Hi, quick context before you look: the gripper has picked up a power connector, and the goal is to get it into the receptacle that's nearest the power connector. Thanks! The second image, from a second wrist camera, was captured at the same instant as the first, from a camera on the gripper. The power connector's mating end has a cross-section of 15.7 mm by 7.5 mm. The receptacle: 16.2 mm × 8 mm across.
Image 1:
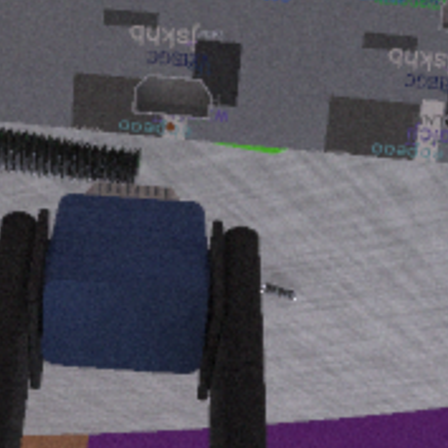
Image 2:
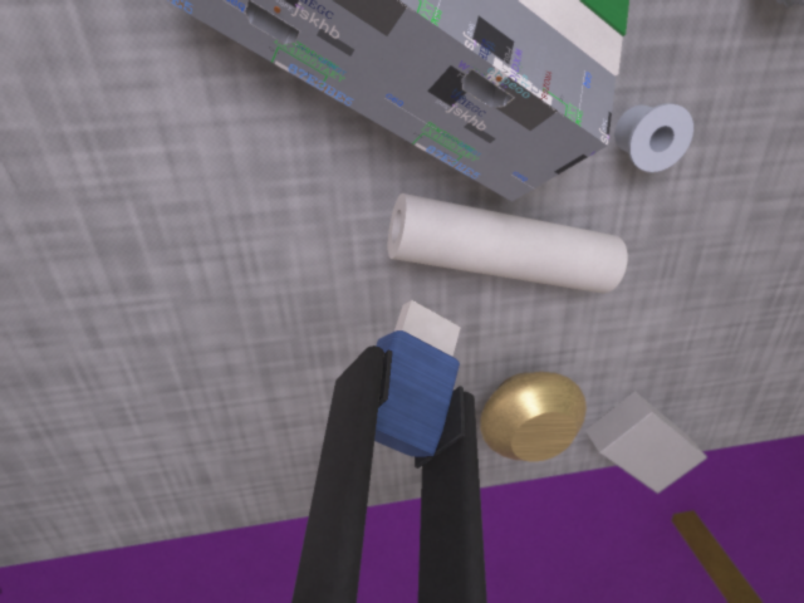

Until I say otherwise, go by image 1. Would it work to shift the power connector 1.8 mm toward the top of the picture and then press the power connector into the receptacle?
Not yet. That move goes the wrong way. Swing the power connector's rear end 5° to the left and 4° toward the top of the picture, pivoting on its leading end. Shift the power connector 1.8 mm toward the bottom of the picture. Then guide it straight in.
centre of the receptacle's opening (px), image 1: (172, 96)
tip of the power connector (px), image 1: (131, 207)
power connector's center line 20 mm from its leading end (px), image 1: (127, 271)
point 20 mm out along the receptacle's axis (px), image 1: (164, 119)
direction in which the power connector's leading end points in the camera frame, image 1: [0.04, -0.30, 0.95]
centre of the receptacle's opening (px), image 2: (485, 91)
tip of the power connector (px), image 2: (429, 316)
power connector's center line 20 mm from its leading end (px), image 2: (408, 386)
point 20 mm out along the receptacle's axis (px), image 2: (473, 141)
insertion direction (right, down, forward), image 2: [0.24, -0.90, 0.36]
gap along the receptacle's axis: 77.4 mm
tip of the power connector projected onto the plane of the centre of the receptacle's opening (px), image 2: (481, 94)
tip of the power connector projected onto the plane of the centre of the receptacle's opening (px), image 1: (173, 88)
